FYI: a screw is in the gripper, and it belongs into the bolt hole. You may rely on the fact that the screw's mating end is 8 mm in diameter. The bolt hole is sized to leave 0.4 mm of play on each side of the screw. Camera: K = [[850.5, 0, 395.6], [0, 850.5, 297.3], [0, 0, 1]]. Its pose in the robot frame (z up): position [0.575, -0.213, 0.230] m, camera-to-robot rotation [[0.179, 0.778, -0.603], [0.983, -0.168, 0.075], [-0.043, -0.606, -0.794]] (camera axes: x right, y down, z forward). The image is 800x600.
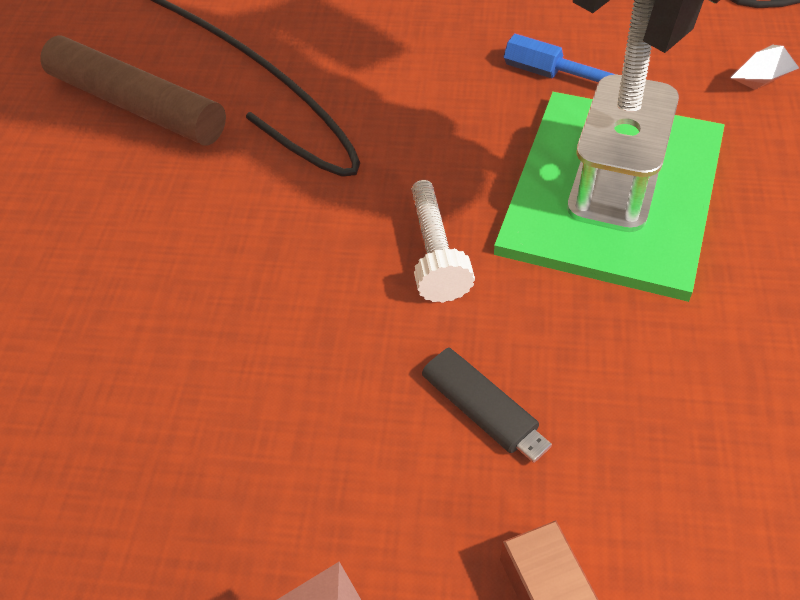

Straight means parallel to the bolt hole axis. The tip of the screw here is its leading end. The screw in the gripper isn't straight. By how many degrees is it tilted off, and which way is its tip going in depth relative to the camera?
16°, tip toward the camera
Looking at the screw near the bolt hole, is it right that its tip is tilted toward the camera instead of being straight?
Yes
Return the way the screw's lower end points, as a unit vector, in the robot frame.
[0.26, -0.08, -0.96]
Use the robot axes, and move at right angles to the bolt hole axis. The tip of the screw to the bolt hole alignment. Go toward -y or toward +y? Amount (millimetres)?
1 mm +y
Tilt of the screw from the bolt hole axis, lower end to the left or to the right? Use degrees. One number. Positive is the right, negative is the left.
3
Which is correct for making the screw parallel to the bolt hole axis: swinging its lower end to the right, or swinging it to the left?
Left
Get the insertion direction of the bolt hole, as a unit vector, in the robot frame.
[0.00, 0.00, -1.00]
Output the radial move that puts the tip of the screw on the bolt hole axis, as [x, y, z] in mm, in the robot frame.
[0.4, 0.9, 0.0]
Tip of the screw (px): [628, 106]
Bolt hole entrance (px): [627, 127]
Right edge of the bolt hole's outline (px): [640, 129]
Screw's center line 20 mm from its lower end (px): [638, 47]
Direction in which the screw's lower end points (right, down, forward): [0.01, 0.80, 0.60]
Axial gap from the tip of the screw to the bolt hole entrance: 9 mm
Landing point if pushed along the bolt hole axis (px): [624, 126]
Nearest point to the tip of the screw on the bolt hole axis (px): [631, 107]
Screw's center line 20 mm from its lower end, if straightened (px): [640, 56]
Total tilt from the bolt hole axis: 16°
